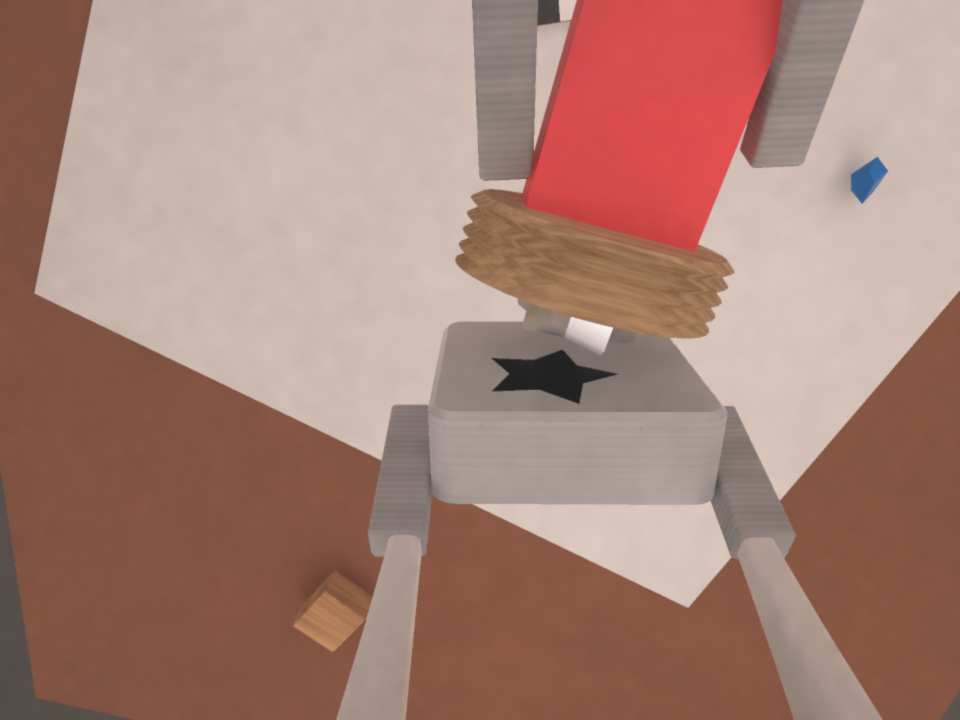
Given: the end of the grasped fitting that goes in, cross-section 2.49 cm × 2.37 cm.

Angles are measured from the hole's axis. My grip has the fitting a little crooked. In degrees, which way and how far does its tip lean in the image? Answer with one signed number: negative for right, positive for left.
15°
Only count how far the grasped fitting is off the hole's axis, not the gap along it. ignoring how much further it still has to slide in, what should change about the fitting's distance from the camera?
make it closer
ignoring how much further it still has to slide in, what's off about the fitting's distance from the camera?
it's too far
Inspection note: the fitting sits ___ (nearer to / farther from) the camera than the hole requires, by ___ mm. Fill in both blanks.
Farther from, 6 mm
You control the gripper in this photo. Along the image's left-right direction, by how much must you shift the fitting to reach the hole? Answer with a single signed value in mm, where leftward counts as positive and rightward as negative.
+4 mm
